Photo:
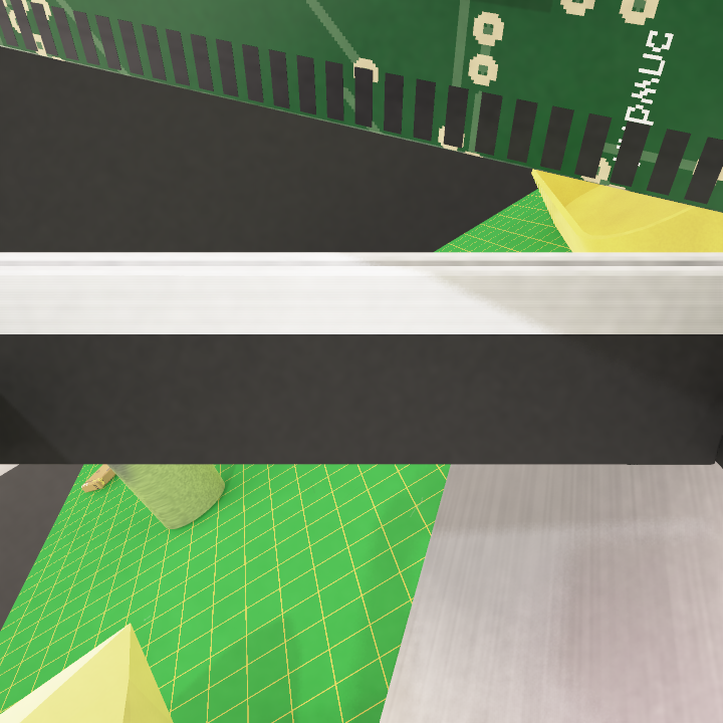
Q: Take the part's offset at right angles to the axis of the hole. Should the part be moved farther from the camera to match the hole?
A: Yes
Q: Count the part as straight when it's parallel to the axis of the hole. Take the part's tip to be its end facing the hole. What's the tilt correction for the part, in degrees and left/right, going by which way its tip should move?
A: 2° left
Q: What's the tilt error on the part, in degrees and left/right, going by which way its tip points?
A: 2° right
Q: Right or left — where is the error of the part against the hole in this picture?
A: Left
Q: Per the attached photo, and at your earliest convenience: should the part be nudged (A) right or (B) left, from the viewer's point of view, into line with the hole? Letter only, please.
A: A
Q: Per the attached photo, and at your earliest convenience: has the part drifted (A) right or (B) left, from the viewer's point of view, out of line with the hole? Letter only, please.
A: B
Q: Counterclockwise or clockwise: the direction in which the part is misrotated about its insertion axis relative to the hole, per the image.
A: clockwise
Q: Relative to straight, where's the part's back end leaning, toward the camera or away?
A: It's leaning toward the camera.
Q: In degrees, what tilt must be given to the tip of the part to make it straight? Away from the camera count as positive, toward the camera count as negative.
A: -18°
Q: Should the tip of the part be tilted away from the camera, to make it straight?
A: No
